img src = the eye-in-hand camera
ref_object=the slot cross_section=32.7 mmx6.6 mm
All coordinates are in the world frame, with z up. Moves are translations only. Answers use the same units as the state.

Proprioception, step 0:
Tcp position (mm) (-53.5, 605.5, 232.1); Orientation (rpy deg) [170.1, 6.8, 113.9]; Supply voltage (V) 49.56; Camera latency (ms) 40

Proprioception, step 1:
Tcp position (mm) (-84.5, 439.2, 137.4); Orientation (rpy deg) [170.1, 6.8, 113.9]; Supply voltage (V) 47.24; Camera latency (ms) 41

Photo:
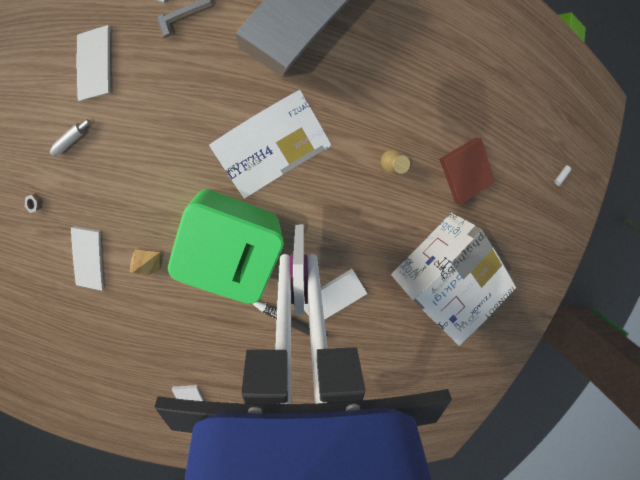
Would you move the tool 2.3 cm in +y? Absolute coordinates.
(-84.5, 462.2, 137.4)

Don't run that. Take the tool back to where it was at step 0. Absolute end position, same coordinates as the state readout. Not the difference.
(-53.5, 605.5, 232.1)

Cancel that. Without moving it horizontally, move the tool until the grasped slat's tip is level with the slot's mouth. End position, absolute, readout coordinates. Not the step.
(-84.5, 439.2, 132.5)

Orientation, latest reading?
[170.1, 6.8, 113.9]
